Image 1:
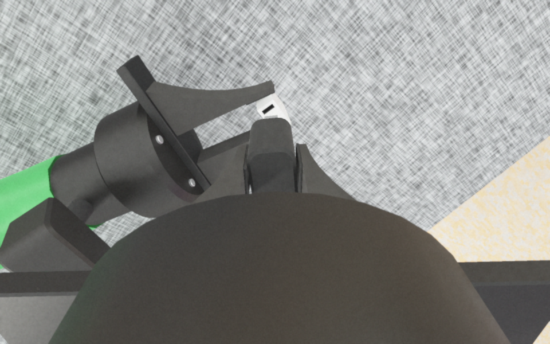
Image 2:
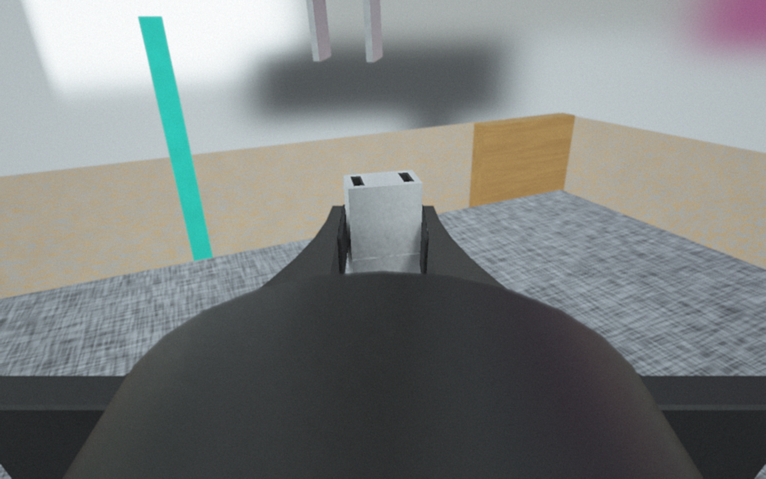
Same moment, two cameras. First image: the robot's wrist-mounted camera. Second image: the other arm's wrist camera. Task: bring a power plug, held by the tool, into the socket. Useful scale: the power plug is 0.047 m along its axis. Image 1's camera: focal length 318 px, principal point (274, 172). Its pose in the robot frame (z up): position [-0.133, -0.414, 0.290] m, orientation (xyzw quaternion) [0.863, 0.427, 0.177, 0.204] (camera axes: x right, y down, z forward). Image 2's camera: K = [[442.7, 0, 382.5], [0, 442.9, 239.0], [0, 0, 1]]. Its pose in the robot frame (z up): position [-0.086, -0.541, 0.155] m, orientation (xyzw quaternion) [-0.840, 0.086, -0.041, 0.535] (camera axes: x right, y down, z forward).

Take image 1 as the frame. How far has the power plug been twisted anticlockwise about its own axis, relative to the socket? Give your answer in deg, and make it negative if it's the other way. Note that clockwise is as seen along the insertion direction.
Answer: -30

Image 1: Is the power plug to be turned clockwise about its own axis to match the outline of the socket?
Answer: no

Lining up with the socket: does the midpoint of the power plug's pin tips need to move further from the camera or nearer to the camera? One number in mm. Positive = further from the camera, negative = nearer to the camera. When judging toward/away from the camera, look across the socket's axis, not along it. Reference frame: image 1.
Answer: 6.6

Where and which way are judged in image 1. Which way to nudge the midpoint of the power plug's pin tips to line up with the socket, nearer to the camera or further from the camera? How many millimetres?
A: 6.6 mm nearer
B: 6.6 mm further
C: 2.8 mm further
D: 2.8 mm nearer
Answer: B

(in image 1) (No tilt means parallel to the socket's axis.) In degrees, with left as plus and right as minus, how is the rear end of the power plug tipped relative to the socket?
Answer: +5°

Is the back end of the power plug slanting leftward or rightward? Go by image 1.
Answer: It slants leftward.

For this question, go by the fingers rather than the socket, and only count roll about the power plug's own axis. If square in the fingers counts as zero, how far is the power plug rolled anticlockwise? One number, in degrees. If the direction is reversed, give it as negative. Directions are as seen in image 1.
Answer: 4
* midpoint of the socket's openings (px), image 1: (274, 117)
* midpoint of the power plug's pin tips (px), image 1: (272, 129)
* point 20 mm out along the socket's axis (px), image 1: (279, 132)
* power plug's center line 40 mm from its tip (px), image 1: (273, 173)
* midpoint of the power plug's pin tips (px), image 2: (348, 60)
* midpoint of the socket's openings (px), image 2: (381, 178)
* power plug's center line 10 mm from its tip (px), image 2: (344, 10)
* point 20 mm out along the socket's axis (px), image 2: (380, 98)
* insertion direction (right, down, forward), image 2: [0.02, 0.89, 0.45]
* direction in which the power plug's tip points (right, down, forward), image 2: [0.05, 0.85, 0.53]
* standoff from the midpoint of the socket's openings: 28.5 mm
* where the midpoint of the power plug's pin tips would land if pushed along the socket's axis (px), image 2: (354, 181)
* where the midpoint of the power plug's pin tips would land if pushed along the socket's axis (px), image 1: (267, 108)

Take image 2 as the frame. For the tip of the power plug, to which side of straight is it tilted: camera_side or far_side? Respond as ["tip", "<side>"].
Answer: ["tip", "far_side"]

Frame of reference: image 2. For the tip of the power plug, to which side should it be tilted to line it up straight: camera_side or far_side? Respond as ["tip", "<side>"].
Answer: ["tip", "camera_side"]
